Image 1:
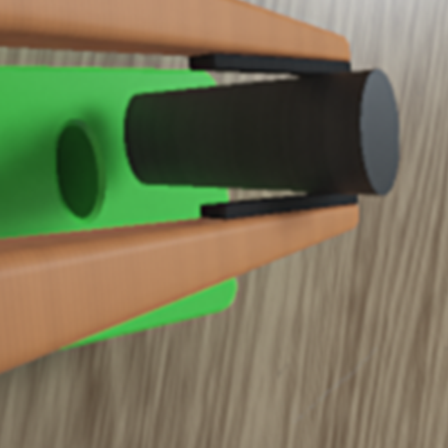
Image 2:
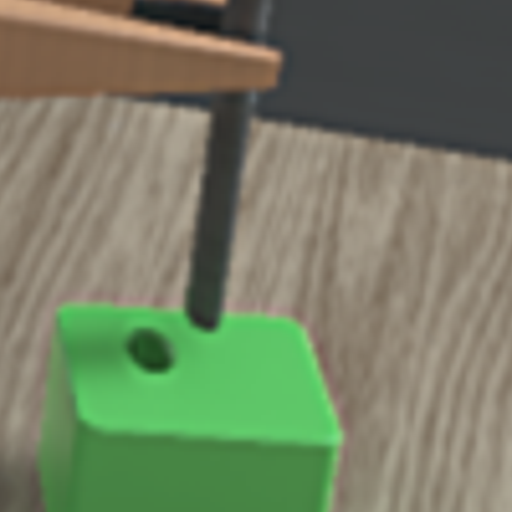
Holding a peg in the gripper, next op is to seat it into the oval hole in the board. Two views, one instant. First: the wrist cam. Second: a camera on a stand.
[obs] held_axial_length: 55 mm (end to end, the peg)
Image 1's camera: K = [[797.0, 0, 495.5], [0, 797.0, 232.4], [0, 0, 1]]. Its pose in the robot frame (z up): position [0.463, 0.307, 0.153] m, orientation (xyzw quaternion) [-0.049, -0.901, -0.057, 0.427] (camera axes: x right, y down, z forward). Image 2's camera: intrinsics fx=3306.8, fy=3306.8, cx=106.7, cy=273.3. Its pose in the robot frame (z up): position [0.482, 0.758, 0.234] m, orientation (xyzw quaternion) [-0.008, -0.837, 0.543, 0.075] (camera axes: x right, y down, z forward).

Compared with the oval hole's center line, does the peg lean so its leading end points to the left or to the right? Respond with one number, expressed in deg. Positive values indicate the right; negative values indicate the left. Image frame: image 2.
0

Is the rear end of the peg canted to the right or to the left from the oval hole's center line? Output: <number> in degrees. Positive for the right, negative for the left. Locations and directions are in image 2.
0

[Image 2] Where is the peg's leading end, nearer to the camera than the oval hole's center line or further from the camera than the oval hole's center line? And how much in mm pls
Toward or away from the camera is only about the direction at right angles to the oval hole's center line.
5.8 mm further

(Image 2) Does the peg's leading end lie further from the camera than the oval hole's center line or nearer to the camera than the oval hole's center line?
further

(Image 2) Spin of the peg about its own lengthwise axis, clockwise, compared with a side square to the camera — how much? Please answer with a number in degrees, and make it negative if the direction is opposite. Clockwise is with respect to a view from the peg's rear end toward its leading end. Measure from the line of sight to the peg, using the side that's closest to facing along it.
-9
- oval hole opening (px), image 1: (79, 171)
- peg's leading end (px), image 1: (142, 139)
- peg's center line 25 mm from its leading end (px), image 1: (232, 137)
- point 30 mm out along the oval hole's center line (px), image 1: (183, 174)
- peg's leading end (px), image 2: (203, 312)
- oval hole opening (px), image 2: (150, 350)
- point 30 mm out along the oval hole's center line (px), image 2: (175, 166)
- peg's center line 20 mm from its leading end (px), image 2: (220, 190)
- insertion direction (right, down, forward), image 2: [-0.12, 0.91, 0.40]
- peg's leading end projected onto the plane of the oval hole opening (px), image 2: (199, 341)
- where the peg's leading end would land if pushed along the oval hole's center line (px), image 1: (127, 139)

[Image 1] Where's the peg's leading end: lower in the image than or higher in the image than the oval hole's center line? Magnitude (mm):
5.0 mm higher

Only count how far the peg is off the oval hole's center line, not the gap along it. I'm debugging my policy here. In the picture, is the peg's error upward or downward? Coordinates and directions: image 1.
Upward
